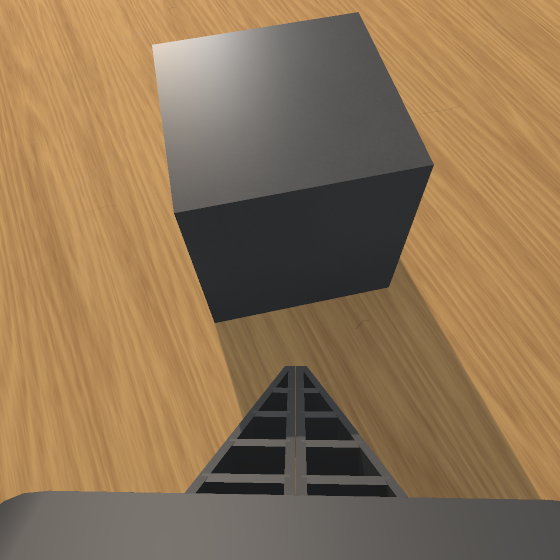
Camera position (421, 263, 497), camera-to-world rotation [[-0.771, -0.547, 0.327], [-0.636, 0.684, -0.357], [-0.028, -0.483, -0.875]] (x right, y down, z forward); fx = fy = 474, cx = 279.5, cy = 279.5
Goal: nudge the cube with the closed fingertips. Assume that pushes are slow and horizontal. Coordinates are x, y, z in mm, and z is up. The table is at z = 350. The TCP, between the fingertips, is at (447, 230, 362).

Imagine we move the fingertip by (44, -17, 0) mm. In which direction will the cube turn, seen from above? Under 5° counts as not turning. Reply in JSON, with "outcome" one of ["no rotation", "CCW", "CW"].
{"outcome": "CW"}

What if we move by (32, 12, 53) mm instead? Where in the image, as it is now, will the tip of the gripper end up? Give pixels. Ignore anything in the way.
(140, 246)
